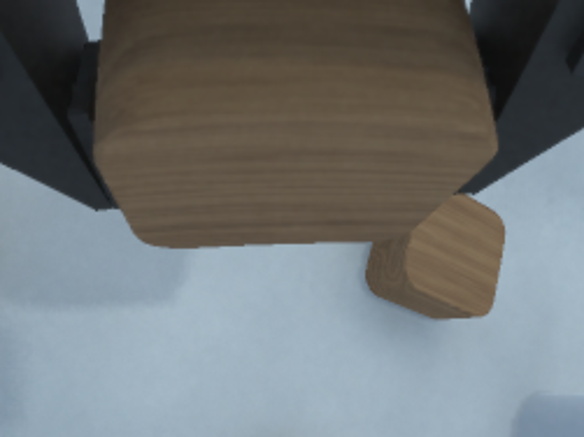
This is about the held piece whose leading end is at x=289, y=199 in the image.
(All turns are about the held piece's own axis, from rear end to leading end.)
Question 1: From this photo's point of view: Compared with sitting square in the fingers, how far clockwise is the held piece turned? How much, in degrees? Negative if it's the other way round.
6
